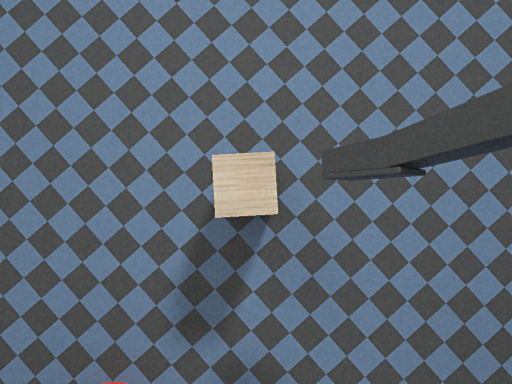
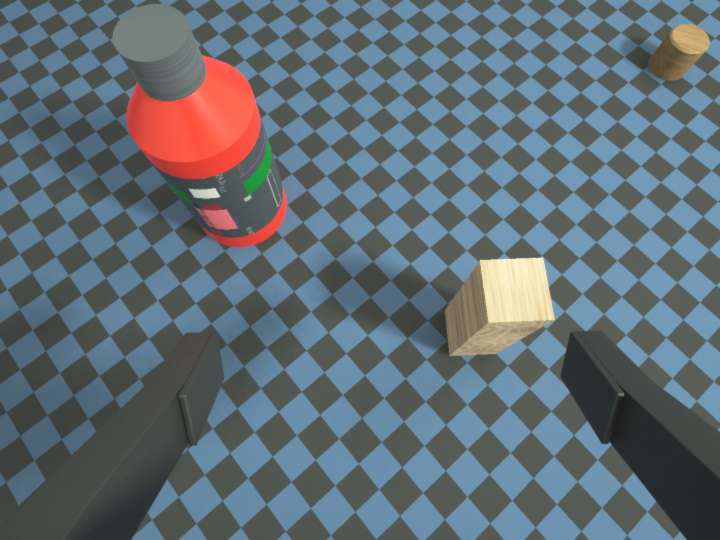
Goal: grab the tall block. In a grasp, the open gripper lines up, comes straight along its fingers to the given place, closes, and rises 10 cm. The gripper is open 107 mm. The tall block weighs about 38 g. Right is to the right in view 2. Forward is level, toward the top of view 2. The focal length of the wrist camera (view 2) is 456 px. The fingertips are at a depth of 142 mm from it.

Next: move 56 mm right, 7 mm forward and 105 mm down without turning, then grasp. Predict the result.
The fingers miss it, and close on air.

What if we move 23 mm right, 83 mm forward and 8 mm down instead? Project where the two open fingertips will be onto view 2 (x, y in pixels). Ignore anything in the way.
(308, 145) and (583, 143)

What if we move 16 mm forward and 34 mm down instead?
(250, 329) and (522, 328)

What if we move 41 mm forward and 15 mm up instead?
(220, 214) and (565, 212)

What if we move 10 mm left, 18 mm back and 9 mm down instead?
(190, 417) and (528, 415)

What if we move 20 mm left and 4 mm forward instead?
(158, 343) and (498, 341)

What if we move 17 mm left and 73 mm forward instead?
(194, 155) and (487, 154)
